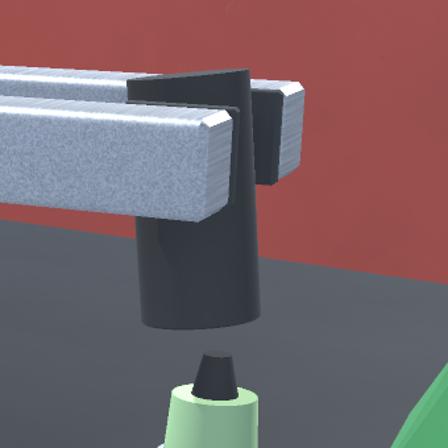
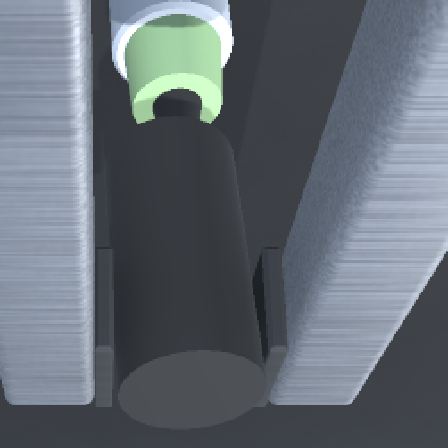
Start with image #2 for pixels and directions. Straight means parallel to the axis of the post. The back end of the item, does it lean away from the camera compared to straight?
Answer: No
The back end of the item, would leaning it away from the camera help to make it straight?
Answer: Yes
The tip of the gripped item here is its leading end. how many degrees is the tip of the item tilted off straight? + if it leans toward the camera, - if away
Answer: -7°
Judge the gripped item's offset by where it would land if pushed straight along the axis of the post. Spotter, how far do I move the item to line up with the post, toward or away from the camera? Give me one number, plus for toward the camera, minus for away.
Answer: -2.3 mm
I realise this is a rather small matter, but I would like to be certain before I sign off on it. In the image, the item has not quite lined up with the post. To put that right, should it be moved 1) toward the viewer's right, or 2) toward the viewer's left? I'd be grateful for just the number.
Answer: 1
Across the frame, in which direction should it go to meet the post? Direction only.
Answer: right
